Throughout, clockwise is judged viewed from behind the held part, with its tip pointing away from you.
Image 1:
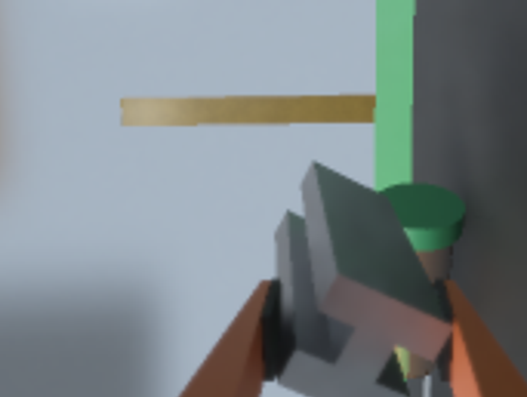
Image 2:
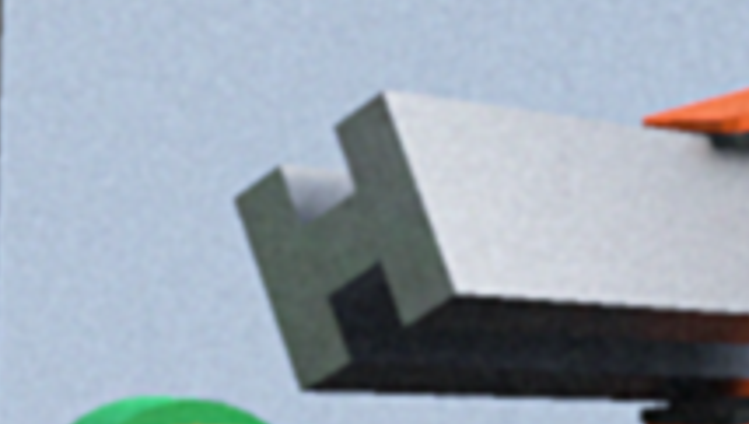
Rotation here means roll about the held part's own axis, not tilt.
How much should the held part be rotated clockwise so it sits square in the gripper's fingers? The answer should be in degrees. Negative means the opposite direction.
-28.1
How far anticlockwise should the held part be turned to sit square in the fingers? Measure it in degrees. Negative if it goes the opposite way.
+28.1
